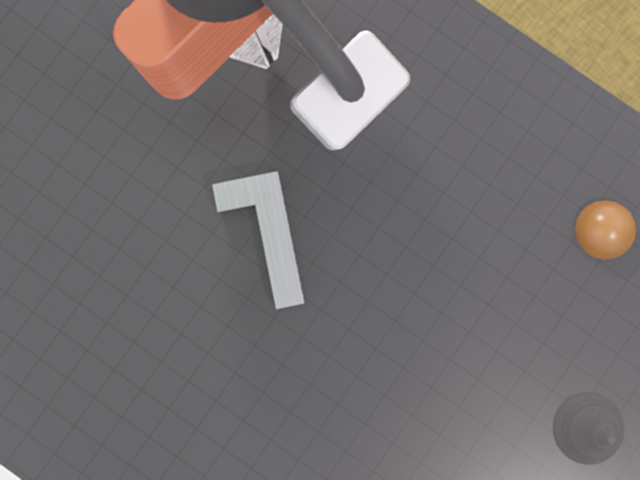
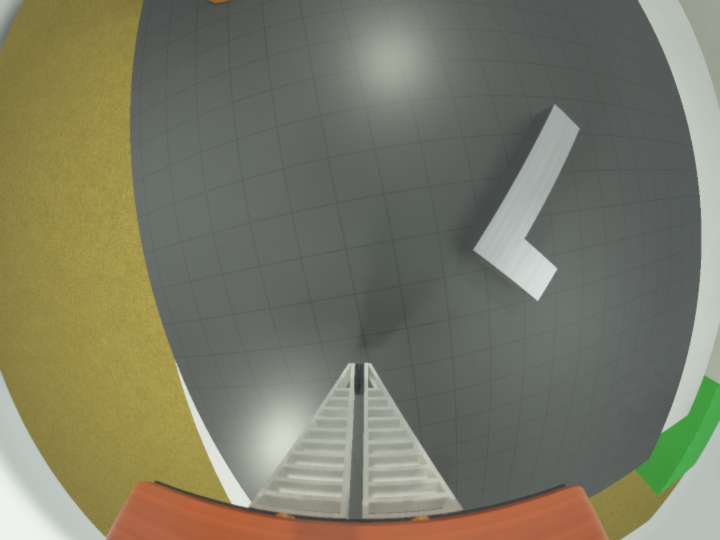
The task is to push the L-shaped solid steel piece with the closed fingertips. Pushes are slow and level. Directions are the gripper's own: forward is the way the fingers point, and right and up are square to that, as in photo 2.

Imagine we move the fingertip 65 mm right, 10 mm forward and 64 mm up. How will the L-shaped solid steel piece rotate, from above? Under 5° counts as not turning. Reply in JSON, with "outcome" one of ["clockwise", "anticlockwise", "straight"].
{"outcome": "straight"}
